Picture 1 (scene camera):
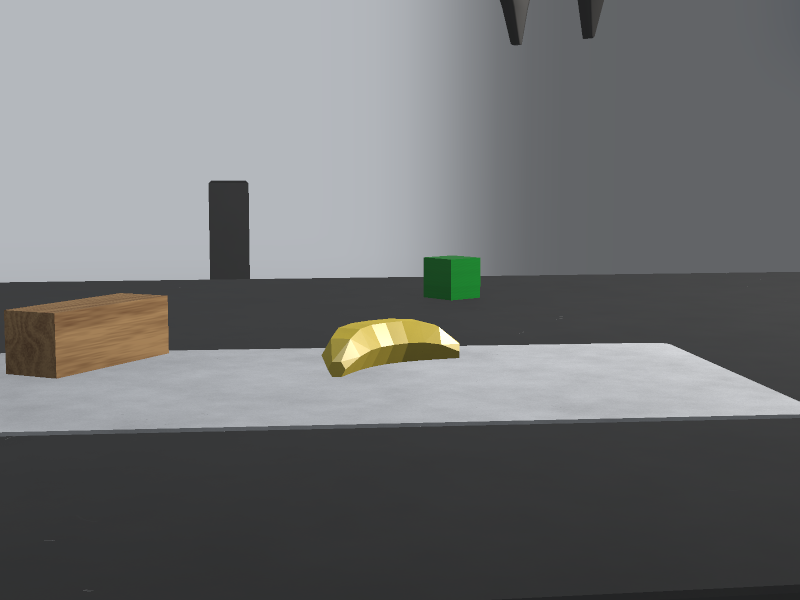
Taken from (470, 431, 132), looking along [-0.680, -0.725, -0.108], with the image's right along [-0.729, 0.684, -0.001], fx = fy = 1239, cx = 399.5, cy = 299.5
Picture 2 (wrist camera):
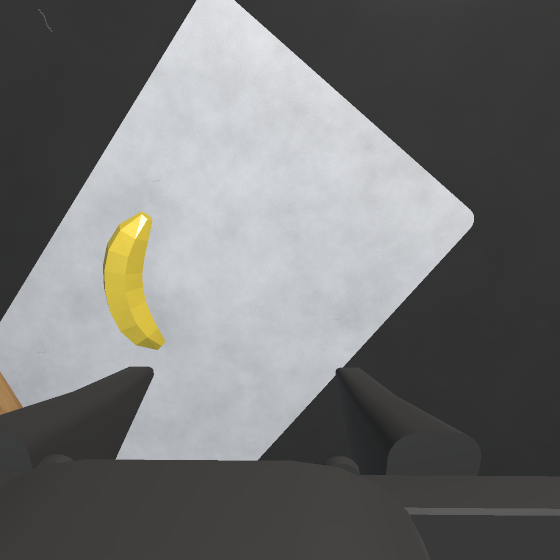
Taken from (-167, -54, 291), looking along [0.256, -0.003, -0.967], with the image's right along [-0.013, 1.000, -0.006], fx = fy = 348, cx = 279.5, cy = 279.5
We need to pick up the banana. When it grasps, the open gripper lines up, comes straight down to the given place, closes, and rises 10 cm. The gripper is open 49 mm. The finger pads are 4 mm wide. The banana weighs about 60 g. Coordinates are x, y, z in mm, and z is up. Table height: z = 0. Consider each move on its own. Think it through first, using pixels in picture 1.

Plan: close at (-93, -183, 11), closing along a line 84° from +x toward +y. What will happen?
Open fingertips: (364, 341) and (408, 349)
Their height above the table: 11 mm
Way in: clear.
The fingers overlap it by 17 mm from their tips.
Width at the pads: 31 mm
Once gripped, the pads press on it head-on.
Weight: about 60 g
Center of mass: (382, 344), 8 mm horizontally from the middle of where it's gripped
The pads can hold that.
Answer: It's held firmly, and lifts cleanly.

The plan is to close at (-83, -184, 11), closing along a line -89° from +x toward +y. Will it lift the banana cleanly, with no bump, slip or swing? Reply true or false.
Open fingertips: (351, 343) and (400, 350)
Their height above the table: 11 mm
Way in: clear.
The fingers overlap it by 17 mm from their tips.
Width at the pads: 32 mm
Once gripped, the pads press on it about 5° from head-on.
Weight: about 60 g
Center of mass: (382, 344), 10 mm horizontally from the middle of where it's gripped
The pads can hold that.
Answer: true

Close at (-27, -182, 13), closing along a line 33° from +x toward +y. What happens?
Open fingertips: (300, 358) and (323, 347)
Their height above the table: 13 mm
Way in: clear.
Between the pads: nothing. They close 1 mm to the side of it.
Answer: The fingers miss it, and close on air.

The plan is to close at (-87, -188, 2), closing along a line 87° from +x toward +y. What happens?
Open fingertips: (353, 354) and (398, 363)
Their height above the table: 2 mm
Way in: clear.
The fingers overlap it by 26 mm from their tips.
Width at the pads: 32 mm
Once gripped, the pads press on it about 5° from head-on.
Weight: about 60 g
Center of mass: (382, 344), 1 mm horizontally from the middle of where it's gripped
The pads can hold that.
Answer: It's held firmly, and lifts cleanly.
